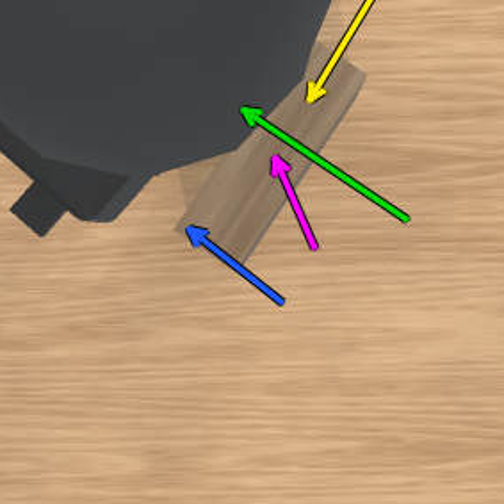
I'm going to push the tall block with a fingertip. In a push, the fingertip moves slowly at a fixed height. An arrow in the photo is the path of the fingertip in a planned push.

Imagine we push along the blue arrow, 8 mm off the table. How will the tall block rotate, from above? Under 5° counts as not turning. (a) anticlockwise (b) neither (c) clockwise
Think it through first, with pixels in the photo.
The push goes from (281, 301) to (190, 229).
In the photo, it goes mostly left.
The center of mass is at (271, 159). Projected to the push's height, it's at (272, 164).
The push's line passes below the center of mass.
Pushing left, below the center of mass, turns it clockwise.
Answer: c
